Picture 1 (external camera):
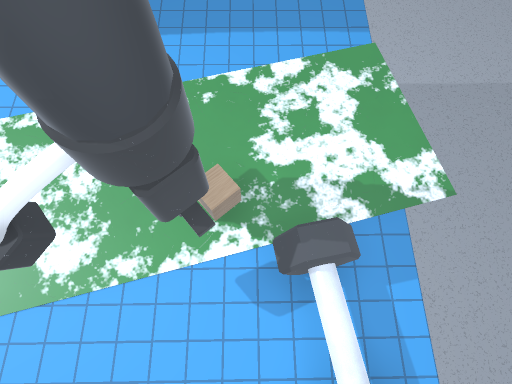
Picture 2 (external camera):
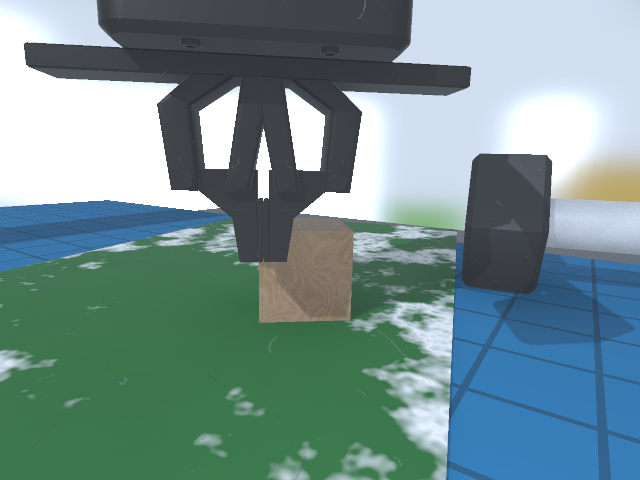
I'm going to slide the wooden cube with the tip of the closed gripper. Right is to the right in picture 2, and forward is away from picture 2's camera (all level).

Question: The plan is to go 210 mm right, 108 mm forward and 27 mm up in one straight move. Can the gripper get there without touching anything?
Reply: No.
